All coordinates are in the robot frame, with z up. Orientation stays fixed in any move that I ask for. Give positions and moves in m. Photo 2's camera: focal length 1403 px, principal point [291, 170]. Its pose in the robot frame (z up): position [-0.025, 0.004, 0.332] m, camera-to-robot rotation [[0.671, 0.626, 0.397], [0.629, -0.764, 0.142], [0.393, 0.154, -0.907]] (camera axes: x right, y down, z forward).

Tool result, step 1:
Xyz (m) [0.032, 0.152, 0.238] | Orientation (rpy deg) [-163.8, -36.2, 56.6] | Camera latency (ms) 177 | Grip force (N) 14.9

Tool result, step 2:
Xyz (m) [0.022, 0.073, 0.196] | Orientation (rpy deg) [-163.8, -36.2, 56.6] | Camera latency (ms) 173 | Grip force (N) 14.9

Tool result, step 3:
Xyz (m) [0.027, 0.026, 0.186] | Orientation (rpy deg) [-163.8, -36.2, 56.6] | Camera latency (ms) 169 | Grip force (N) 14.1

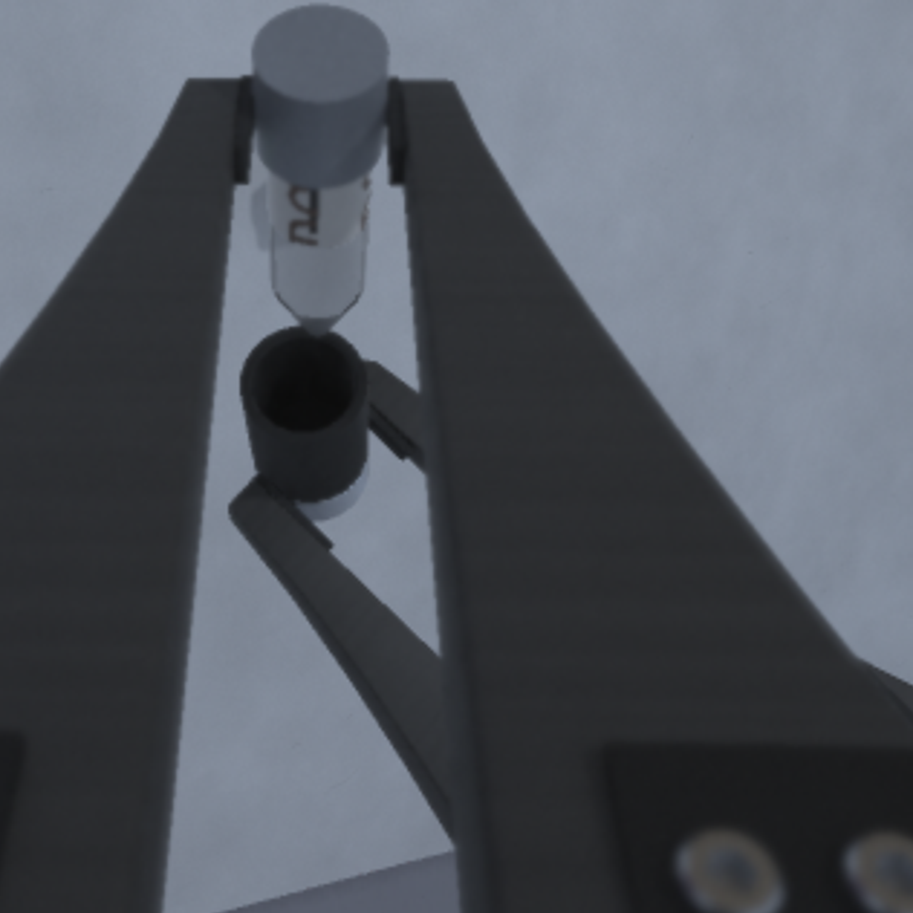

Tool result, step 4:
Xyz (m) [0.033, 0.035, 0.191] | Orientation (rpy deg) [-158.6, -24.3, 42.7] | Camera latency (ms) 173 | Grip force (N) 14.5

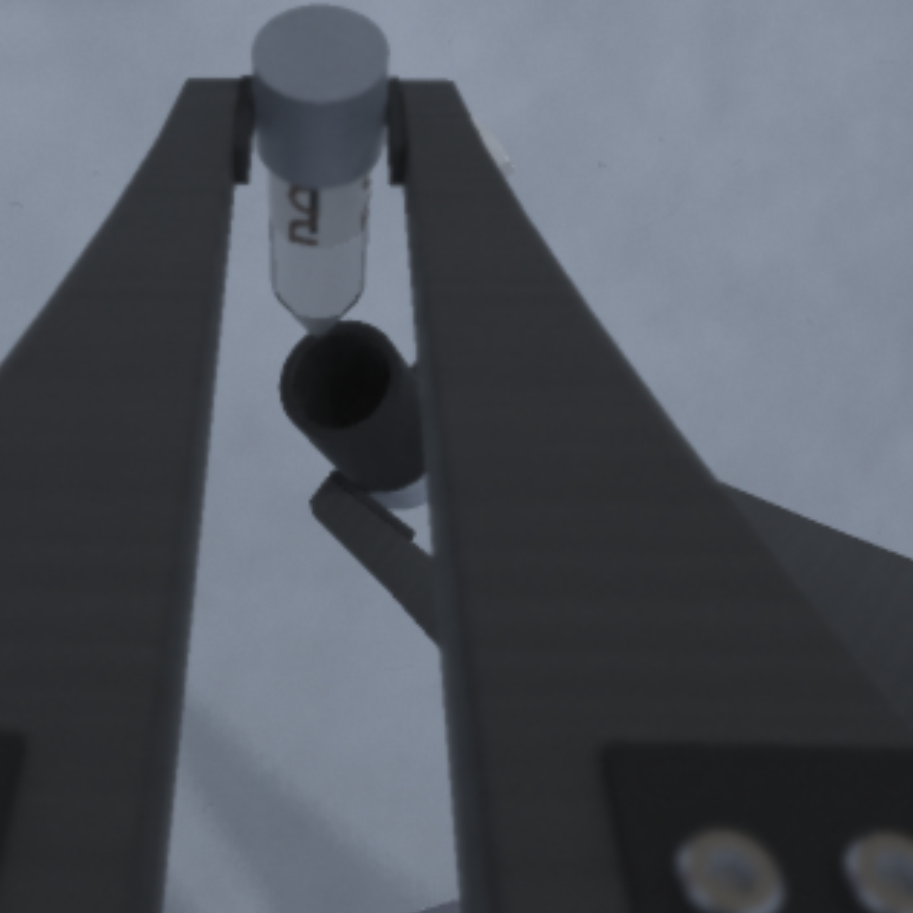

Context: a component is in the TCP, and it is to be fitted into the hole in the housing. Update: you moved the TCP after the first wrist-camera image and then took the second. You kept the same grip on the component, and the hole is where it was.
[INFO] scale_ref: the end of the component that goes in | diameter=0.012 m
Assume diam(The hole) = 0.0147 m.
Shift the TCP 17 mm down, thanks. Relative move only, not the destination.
[0.000, 0.000, -0.017]
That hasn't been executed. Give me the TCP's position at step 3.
[0.027, 0.026, 0.186]
